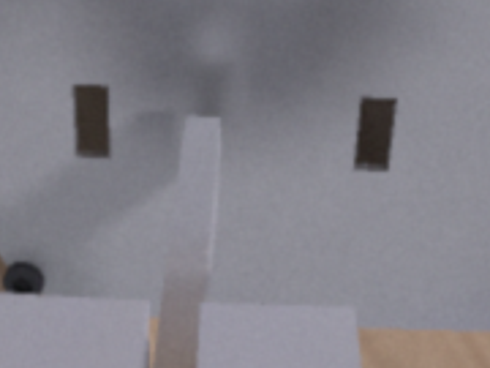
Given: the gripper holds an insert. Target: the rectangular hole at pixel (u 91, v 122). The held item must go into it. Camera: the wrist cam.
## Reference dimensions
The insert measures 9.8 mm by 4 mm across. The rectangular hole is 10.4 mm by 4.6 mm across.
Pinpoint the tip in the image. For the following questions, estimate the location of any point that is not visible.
(203, 150)

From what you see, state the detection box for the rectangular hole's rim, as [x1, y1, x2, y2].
[72, 84, 110, 158]

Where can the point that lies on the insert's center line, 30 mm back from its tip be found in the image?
(182, 344)

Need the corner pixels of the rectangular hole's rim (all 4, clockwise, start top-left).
(72, 84), (108, 85), (110, 158), (75, 157)

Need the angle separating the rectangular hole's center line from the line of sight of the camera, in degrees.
29 degrees

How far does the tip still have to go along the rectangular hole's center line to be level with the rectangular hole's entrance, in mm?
8 mm

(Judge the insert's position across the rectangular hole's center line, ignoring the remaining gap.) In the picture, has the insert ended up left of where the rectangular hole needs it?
No

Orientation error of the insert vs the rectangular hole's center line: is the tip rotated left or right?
left

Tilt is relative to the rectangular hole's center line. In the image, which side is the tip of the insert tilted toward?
Left

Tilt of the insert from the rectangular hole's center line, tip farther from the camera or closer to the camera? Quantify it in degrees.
closer, 9 degrees

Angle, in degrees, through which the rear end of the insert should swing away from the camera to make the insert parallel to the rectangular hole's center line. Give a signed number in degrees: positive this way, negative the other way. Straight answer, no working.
-9

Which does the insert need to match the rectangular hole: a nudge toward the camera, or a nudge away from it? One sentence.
It needs a nudge away from the camera.

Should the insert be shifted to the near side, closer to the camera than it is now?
No
